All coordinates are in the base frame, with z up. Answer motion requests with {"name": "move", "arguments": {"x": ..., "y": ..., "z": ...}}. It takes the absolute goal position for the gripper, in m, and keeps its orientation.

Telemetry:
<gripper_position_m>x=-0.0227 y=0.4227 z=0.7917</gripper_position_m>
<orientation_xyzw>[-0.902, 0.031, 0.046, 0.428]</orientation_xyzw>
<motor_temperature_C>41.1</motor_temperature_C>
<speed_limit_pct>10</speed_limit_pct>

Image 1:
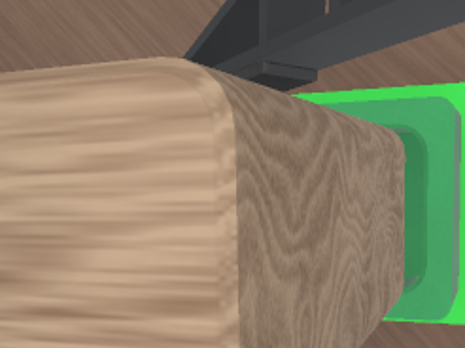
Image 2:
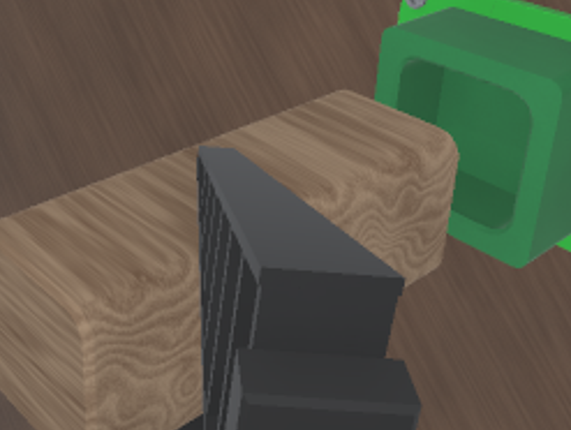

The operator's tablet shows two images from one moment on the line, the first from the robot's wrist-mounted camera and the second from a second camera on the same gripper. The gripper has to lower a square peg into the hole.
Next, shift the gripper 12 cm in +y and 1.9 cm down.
{"name": "move", "arguments": {"x": -0.0227, "y": 0.5427, "z": 0.7727}}
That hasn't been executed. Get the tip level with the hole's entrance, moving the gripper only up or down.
{"name": "move", "arguments": {"x": -0.0227, "y": 0.4227, "z": 0.7673}}
